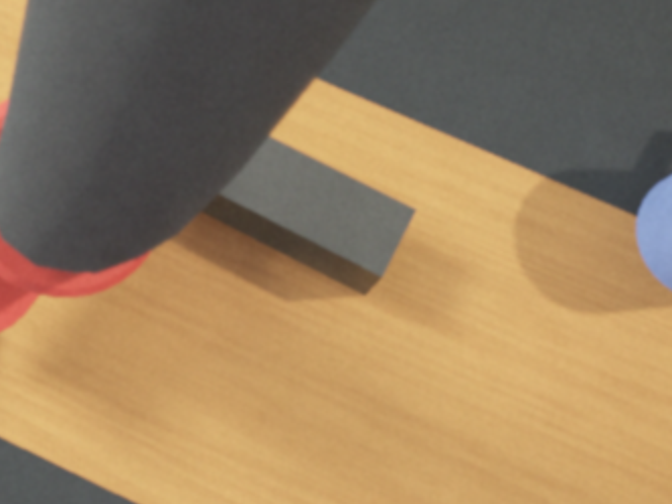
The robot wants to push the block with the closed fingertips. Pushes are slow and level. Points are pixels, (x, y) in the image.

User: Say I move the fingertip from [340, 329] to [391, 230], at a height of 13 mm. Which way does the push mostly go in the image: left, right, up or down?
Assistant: up

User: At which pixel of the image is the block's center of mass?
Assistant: [292, 206]

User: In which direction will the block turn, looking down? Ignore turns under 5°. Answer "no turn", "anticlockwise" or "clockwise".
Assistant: anticlockwise
